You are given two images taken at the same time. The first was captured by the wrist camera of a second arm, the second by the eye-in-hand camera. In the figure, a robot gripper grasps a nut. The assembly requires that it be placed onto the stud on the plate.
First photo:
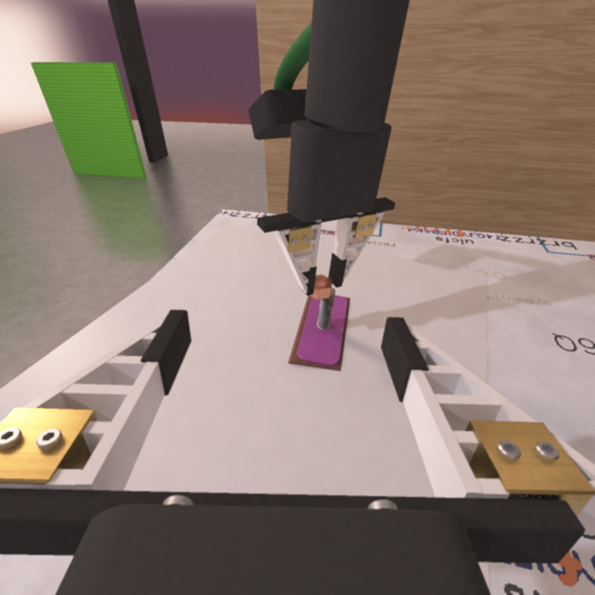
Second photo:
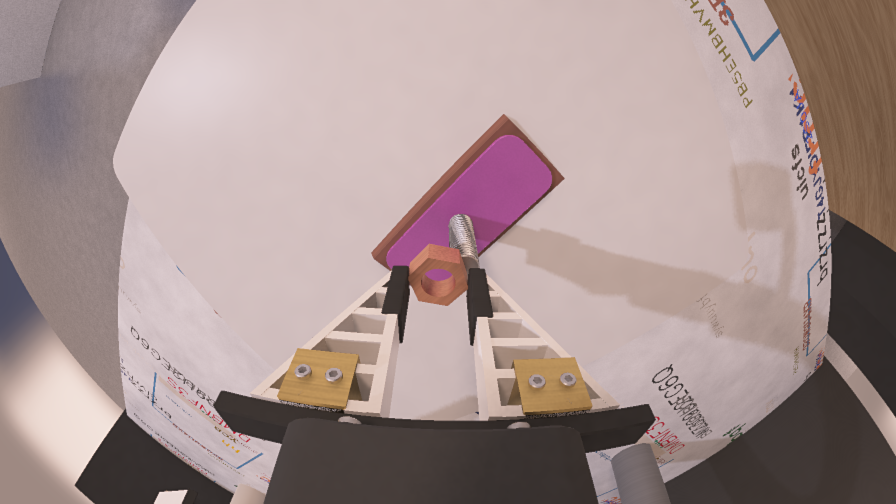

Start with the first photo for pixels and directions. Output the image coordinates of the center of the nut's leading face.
(318, 291)
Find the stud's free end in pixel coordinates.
(328, 290)
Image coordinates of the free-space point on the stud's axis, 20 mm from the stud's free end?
(332, 270)
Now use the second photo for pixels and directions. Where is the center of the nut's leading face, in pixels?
(438, 267)
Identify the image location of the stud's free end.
(464, 268)
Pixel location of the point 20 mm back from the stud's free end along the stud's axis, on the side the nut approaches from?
(467, 300)
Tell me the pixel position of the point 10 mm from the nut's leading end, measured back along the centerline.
(438, 282)
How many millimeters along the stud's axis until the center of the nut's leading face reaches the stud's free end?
0.9 mm
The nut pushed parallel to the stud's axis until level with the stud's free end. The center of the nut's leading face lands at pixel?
(438, 266)
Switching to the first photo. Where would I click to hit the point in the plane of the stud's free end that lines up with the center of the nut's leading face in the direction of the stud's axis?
(318, 292)
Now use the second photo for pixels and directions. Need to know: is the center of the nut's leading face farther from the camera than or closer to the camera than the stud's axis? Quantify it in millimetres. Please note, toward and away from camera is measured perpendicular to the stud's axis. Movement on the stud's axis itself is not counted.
1.2 mm closer
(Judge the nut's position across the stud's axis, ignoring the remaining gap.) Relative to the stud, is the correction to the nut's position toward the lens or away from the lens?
Away from the lens
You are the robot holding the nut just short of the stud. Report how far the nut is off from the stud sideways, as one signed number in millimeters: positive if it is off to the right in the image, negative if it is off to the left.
-9.9 mm
